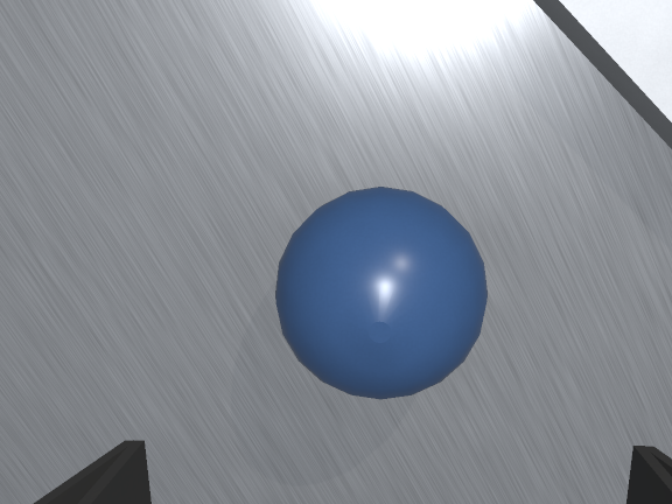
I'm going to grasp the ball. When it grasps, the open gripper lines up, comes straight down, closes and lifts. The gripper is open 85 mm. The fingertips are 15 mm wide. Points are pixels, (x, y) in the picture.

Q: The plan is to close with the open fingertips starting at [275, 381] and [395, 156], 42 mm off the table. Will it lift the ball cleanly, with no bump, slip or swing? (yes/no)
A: yes
